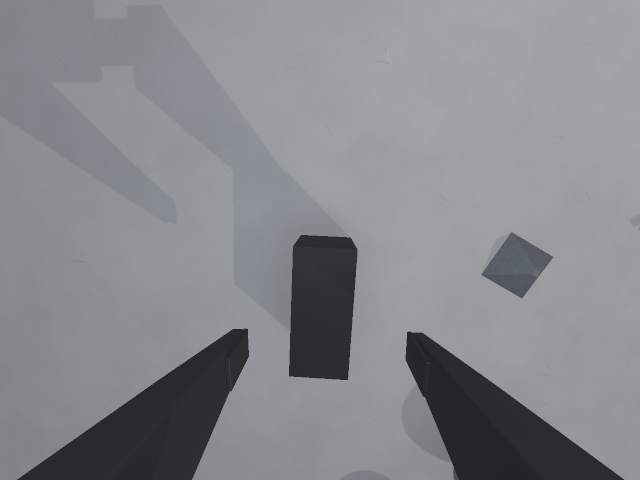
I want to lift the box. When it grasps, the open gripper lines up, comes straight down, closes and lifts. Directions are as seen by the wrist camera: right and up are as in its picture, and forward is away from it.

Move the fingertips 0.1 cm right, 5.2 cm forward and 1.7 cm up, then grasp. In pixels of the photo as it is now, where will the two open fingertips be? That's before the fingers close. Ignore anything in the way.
(268, 294) and (384, 296)

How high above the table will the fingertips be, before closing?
1.3 cm

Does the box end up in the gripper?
Yes
